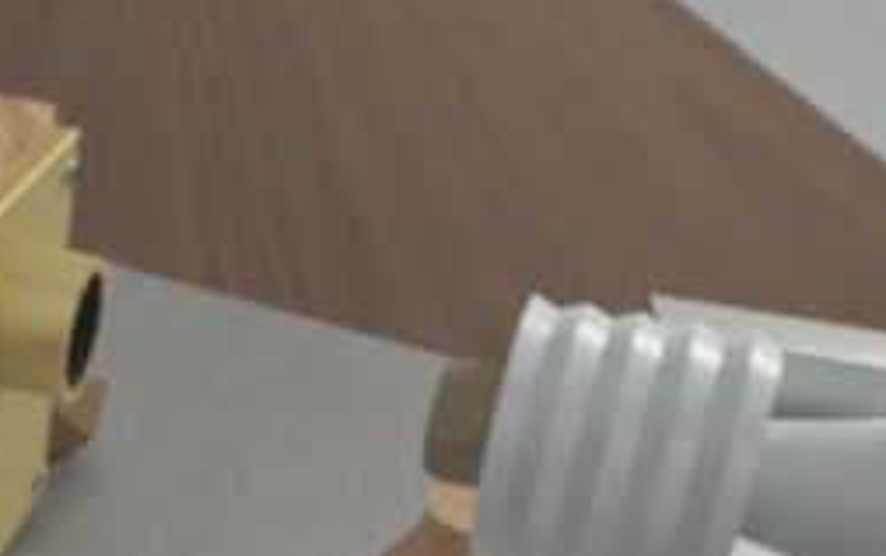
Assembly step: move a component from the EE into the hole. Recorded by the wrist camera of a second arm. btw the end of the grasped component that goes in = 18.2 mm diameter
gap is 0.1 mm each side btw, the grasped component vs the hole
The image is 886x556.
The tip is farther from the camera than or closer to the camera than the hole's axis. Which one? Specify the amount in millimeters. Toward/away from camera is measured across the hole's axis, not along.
Can't tell exactly from this view: somewhere between 8.0 mm closer and 3.0 mm farther. I'd look again from closer, or from another side.

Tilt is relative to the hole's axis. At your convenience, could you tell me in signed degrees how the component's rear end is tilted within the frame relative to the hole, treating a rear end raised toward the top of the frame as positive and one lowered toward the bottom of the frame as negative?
+2°

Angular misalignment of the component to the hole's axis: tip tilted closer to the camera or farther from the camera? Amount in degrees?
8° farther

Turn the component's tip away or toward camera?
toward
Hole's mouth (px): [84, 331]
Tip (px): [436, 416]
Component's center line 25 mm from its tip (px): [618, 453]
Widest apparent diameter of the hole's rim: 118 px
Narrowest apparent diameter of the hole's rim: 26 px
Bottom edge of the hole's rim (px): [71, 388]
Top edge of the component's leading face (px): [449, 362]
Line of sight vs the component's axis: 83°
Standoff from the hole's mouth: 54.7 mm
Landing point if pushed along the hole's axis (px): [77, 333]
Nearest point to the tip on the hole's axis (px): [437, 412]
